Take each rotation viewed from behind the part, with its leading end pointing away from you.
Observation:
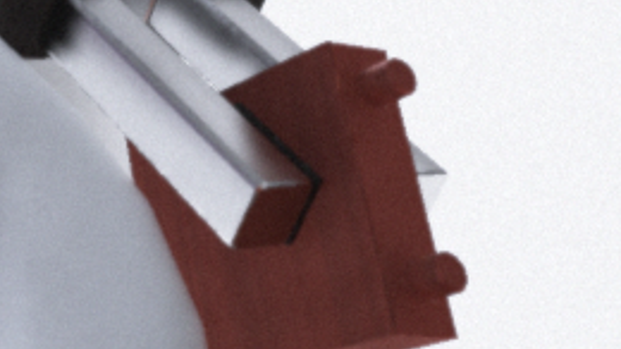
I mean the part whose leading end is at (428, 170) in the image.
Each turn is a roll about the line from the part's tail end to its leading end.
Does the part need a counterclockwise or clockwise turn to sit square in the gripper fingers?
clockwise
